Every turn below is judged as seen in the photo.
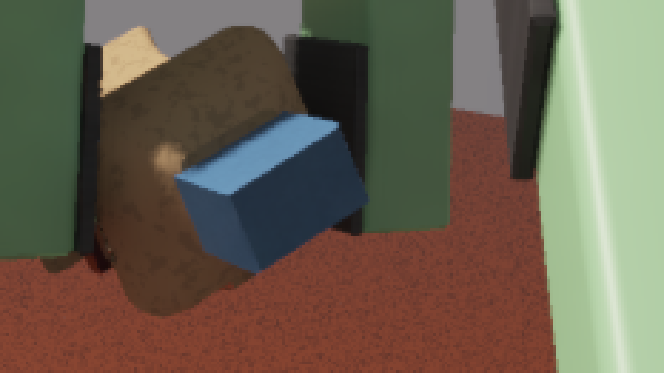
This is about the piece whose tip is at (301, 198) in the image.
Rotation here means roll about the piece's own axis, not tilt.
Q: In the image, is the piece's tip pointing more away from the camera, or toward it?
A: toward
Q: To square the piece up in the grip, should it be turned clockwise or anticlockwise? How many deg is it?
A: clockwise, 27 degrees
